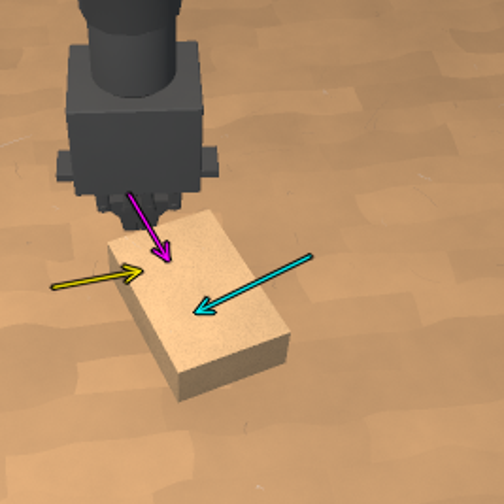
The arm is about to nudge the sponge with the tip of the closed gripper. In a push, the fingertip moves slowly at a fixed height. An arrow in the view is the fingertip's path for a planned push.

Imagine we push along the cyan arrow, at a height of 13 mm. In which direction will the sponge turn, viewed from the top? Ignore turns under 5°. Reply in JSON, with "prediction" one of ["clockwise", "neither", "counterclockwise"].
{"prediction": "clockwise"}
